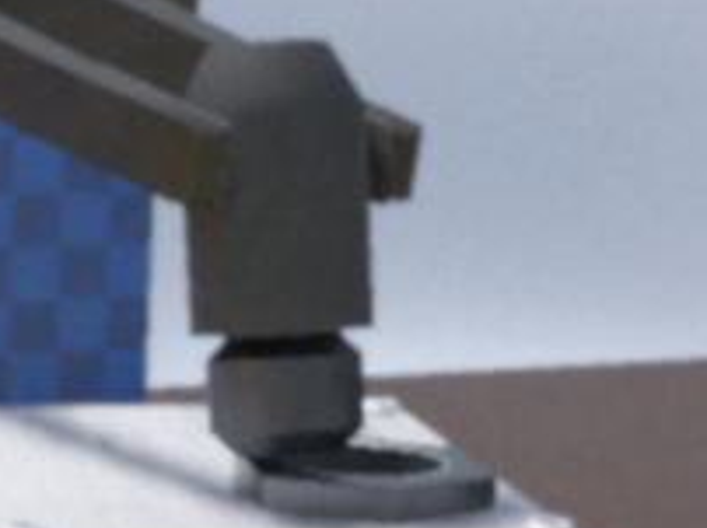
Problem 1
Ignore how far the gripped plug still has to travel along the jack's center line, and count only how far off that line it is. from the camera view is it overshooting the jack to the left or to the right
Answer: to the left

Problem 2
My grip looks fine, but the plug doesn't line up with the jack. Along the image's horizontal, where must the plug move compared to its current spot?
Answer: To the right of it.

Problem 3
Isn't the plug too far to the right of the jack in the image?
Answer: No

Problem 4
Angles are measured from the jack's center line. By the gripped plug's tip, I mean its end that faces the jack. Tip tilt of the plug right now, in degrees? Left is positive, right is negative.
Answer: -6°

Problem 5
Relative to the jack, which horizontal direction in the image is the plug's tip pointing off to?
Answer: Right

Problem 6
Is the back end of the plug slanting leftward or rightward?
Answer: It slants leftward.

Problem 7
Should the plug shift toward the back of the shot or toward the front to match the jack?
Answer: Toward the back

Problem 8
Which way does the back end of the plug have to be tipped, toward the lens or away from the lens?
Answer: Toward the lens

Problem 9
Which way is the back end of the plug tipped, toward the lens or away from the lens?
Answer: Away from the lens

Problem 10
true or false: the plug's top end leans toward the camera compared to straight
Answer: false
